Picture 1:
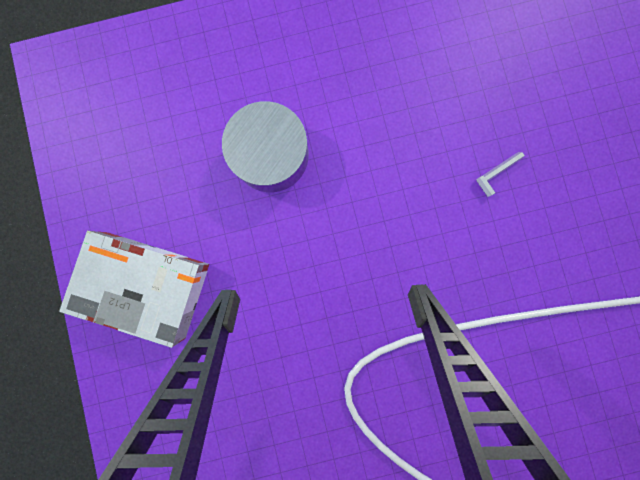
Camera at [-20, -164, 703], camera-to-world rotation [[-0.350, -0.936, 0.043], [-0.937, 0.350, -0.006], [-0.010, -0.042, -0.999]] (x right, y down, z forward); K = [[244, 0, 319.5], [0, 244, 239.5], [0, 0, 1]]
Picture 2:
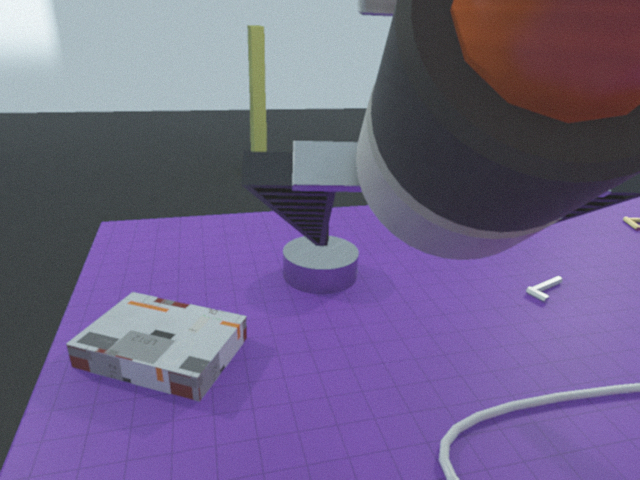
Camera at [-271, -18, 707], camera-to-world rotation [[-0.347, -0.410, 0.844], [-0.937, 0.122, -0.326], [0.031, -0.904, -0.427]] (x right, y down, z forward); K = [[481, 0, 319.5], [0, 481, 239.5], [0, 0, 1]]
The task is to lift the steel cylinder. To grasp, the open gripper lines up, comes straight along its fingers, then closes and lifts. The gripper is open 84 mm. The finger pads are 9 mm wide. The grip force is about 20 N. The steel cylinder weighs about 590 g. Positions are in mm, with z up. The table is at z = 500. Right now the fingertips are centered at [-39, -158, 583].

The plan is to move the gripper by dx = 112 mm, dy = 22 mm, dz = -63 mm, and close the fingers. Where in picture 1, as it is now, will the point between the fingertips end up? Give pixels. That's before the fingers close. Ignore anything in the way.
[245, 150]

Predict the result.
A finger hits the steel cylinder on the way in.

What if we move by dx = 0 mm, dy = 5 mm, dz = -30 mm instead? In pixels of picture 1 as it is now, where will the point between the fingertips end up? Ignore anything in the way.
[316, 286]

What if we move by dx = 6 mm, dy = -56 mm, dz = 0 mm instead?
[426, 239]
